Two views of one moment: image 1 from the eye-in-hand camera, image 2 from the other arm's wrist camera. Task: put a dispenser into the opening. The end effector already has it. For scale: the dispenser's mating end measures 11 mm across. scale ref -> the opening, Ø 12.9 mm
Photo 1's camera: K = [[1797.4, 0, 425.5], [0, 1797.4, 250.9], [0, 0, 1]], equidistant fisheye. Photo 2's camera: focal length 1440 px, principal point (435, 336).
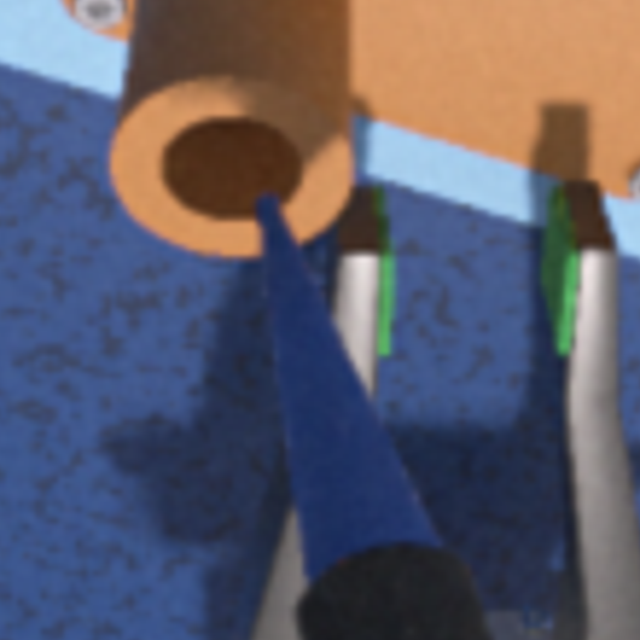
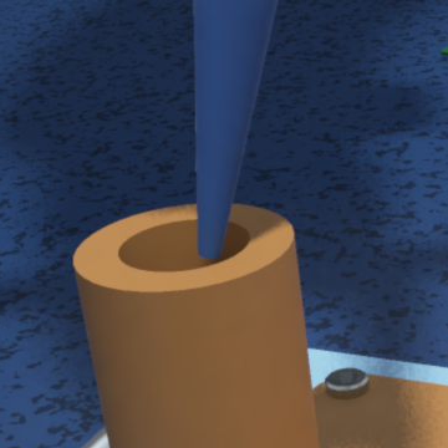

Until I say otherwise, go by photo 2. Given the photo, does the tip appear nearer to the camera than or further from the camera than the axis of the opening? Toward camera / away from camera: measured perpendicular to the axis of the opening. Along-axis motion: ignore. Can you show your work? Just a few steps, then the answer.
Photo 2: tip at (209, 254), opening at (184, 244)
Photo 1: tip at (266, 203), opening at (231, 170)
Let g be the gap along the axis, d the offset away from photo 2's camera, and s the offset to the right in photo 2
s ≈ 2.2 mm
In photo 2 it looks -1.2 mm out along the axis: 0.93 g + 0.38 d = -1.2
In photo 1 it looks 2.7 mm out along the axis: 0.68 g - 0.7 d - 0.22 s = 2.7
Solving: g = 0.4 mm, d = -4.2 mm
So: nearer
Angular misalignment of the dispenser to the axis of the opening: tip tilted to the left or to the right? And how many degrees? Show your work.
Tip at (209, 254)
20 mm back along its center line: (230, 51)
If it were straight, that would be at (178, 48)
The difference has a component of 50.3 px to the right
At about 11.31 px/mm, that's 50.3 / 11.31 = 4.4 mm
Its back end leans asin(4.4 / 20) = 13° that way, so its tip points to the left
So: 13° left
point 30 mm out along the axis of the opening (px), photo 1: (214, 435)
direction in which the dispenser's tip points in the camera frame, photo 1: [-0.26, -0.69, 0.68]
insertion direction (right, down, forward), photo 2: [0.06, 0.89, 0.45]
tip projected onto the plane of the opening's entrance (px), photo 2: (209, 257)
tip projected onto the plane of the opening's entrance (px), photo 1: (266, 200)
